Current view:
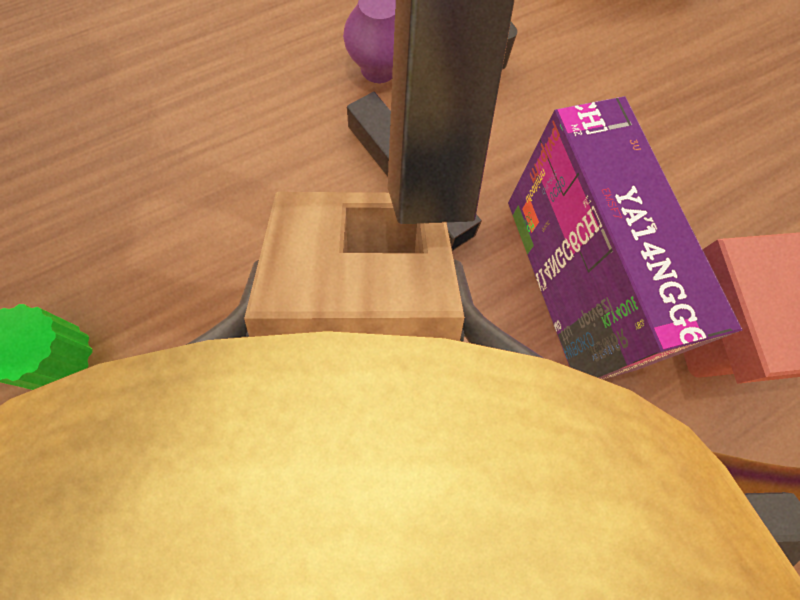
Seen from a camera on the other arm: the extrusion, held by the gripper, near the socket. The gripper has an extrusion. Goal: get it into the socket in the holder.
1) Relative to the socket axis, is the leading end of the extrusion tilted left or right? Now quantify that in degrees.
1° left

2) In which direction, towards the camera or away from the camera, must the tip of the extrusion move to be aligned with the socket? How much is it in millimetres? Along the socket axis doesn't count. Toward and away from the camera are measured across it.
3 mm away

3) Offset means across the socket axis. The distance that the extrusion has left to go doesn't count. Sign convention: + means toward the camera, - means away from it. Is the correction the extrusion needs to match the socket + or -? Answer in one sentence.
The correction is -.

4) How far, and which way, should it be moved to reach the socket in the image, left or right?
9 mm left

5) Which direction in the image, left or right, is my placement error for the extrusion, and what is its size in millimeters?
Right, 9 mm

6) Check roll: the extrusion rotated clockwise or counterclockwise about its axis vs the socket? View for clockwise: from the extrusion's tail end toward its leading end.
Counterclockwise

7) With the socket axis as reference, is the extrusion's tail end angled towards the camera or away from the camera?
Away

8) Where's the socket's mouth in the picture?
[382, 226]

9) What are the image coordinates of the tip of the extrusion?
[429, 202]

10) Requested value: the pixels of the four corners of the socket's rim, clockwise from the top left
[345, 204], [418, 205], [424, 251], [342, 250]

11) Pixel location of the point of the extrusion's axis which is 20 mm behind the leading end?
[440, 98]

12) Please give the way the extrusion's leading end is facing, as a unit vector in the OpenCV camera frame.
[-0.06, 0.76, 0.65]

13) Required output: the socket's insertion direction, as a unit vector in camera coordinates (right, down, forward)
[-0.04, 0.71, 0.70]

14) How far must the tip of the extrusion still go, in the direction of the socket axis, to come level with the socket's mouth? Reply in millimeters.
9 mm

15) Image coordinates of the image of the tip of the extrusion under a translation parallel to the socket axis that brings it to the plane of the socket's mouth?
[426, 238]

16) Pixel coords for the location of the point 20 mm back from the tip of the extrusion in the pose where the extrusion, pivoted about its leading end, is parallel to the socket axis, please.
[439, 101]
